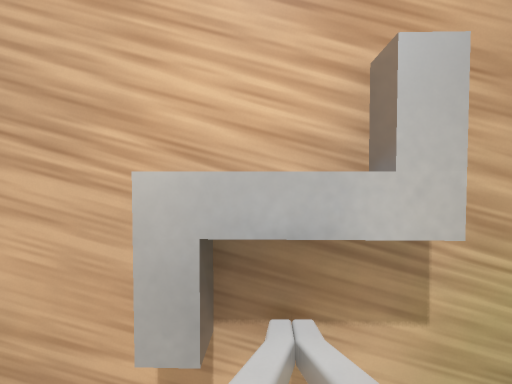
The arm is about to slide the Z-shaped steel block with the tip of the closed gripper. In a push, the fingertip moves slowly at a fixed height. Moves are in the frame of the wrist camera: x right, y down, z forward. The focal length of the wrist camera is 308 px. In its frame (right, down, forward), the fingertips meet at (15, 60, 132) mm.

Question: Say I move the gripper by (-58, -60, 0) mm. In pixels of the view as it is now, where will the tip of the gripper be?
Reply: (156, 193)

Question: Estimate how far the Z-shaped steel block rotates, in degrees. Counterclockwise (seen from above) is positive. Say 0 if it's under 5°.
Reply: -30

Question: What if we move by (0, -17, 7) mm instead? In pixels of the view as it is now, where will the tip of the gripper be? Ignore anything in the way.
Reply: (289, 287)

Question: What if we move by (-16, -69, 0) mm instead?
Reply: (253, 170)
